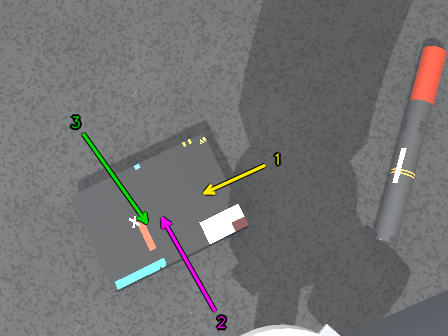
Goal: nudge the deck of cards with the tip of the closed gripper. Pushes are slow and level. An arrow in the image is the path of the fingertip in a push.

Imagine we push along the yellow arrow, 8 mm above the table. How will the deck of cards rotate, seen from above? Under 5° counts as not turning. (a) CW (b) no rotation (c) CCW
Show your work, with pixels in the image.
The push goes from (264, 165) to (205, 192).
In the image, it goes mostly left.
The center of mass is at (160, 212).
The push's line passes through the center of mass.
Pushing left, through the center of mass, slides it with almost no turn.
Answer: b
